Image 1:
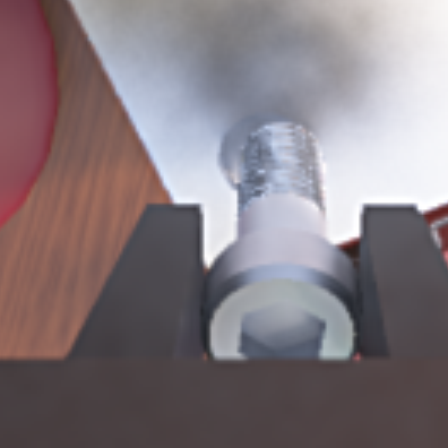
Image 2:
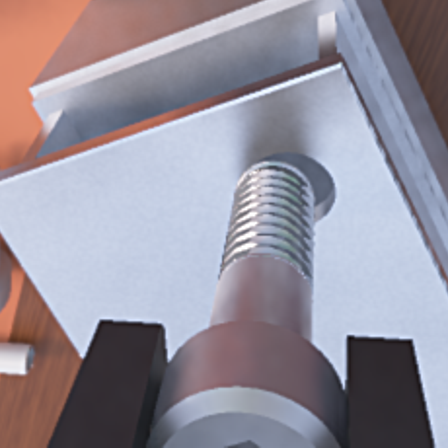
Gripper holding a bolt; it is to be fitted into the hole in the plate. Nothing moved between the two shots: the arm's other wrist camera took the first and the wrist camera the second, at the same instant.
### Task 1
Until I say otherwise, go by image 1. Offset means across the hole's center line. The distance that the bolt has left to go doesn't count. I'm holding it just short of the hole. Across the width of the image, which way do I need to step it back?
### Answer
To the left.

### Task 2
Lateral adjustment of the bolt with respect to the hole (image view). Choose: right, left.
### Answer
Left

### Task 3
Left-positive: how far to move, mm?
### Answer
2.2 mm

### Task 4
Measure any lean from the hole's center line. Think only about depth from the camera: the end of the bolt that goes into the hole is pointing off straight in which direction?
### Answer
Toward the camera

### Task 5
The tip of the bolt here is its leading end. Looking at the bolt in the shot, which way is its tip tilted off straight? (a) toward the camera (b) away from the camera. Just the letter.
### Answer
a

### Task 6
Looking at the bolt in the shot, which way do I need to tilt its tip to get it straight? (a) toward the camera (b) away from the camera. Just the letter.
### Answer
b
